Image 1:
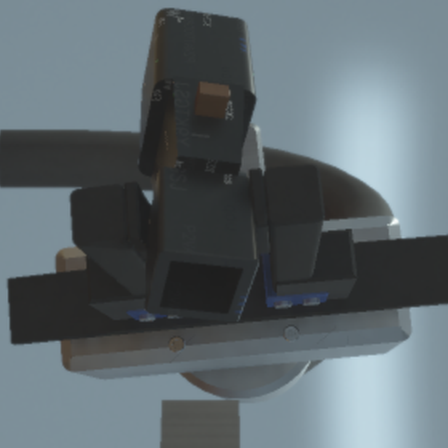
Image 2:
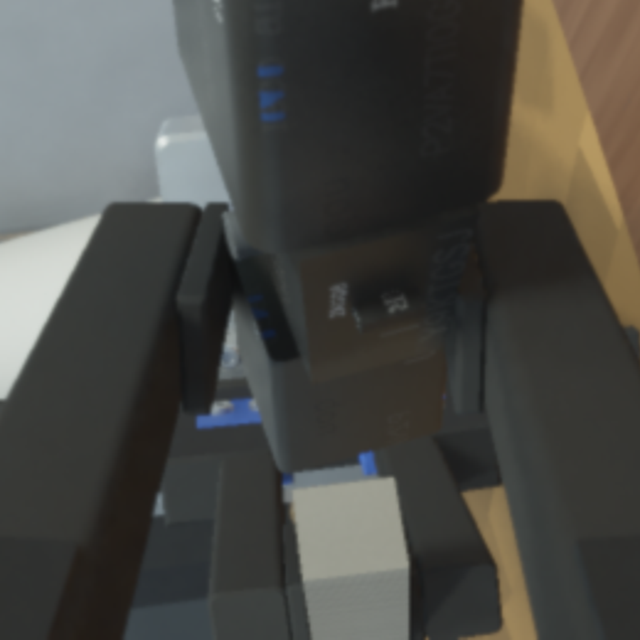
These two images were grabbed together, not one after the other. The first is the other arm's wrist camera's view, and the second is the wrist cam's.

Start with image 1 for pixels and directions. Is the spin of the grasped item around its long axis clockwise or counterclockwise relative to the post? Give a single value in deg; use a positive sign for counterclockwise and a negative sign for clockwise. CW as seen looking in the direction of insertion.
11
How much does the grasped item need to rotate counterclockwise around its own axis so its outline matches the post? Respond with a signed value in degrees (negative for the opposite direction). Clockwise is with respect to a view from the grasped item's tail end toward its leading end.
-11
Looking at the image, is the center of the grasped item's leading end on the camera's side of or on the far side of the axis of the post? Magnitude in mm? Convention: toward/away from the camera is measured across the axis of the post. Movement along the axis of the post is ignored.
Camera's side, 4.9 mm
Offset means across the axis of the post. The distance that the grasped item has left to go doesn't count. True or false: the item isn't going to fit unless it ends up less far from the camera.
False
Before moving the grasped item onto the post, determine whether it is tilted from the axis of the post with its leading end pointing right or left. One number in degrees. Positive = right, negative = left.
2
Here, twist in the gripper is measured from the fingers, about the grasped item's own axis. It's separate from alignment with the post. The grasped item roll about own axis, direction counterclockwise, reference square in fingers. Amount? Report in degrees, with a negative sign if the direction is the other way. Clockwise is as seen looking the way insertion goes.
18
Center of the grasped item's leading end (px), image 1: (200, 288)
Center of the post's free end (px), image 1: (200, 420)
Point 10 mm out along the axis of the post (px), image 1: (201, 370)
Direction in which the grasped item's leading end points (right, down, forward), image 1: [0.03, 0.82, -0.57]
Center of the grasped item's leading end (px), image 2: (337, 386)
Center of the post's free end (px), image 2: (349, 528)
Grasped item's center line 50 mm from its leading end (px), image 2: (331, 36)
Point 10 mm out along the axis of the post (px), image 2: (346, 489)
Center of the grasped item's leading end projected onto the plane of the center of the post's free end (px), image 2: (345, 491)
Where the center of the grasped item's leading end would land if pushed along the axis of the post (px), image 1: (199, 403)
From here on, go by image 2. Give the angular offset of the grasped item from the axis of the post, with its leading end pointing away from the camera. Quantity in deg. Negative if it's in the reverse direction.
0
